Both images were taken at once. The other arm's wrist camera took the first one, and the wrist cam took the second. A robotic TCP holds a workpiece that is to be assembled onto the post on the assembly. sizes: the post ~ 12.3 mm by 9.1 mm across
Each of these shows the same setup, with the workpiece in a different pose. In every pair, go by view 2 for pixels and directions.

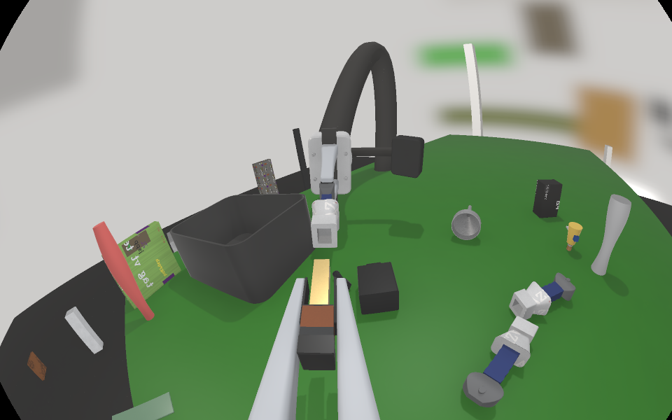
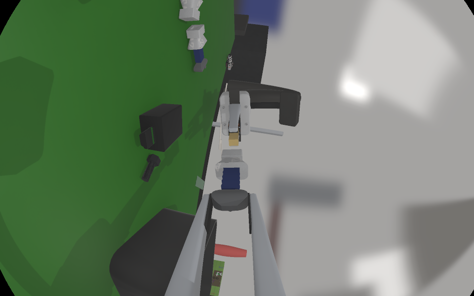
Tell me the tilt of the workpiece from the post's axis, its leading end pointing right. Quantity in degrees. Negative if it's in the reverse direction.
0.0
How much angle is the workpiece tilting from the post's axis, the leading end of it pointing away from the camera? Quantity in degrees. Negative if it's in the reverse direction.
0.0
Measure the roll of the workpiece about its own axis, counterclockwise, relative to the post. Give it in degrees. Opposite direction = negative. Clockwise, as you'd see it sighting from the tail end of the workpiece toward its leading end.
0.0
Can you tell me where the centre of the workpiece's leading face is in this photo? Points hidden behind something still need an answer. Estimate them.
(232,156)

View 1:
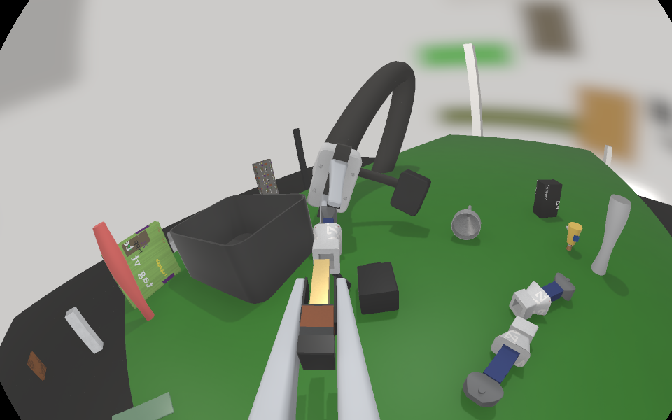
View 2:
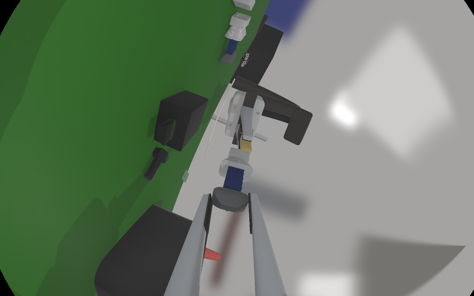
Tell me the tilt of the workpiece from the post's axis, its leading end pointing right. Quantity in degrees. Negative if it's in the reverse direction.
5.4
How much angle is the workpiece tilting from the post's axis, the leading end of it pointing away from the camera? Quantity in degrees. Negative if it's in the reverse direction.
1.3
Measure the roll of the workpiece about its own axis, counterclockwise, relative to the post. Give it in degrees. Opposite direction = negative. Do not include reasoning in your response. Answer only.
0.4
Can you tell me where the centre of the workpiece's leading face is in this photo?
(238,156)

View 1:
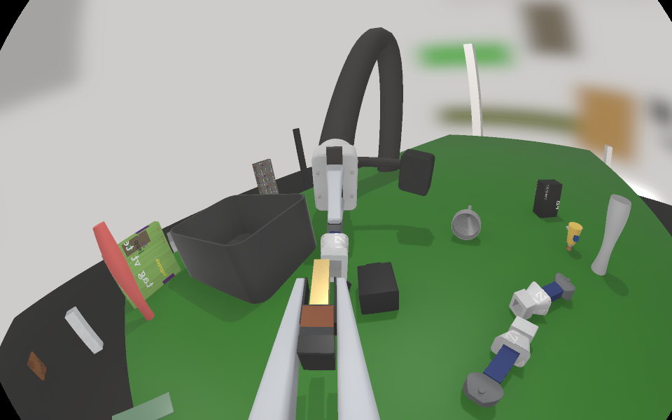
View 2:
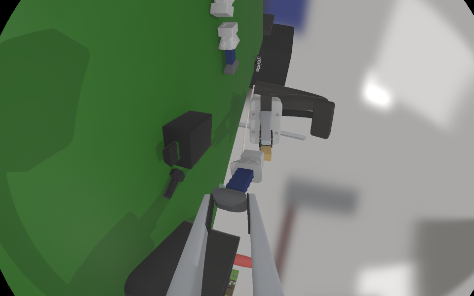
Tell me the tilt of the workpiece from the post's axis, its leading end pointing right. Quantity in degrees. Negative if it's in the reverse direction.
13.9
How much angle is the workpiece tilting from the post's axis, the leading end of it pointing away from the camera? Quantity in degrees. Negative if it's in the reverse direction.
-0.4
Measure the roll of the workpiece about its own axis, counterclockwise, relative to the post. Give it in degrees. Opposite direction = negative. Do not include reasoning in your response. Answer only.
3.1
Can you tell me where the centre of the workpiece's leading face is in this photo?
(254,157)

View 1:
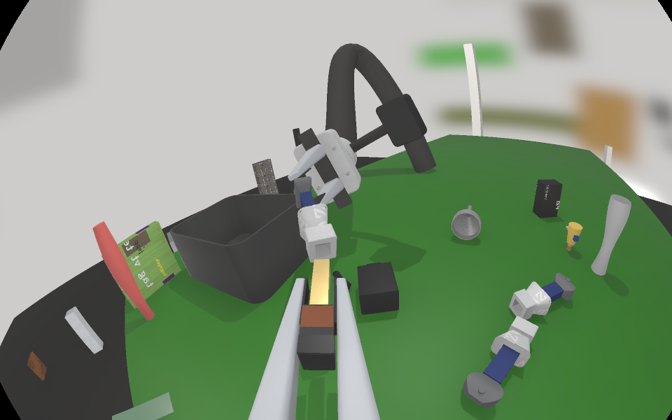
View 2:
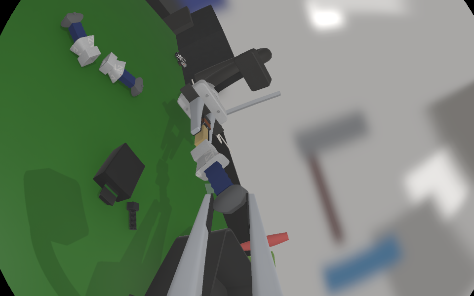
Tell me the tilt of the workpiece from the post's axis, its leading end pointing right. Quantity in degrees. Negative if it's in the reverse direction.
-19.9
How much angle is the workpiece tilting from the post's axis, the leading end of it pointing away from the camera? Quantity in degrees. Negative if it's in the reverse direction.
-6.1
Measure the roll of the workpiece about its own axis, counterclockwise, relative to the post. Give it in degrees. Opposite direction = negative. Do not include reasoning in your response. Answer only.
1.1
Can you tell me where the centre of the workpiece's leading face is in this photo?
(202,149)
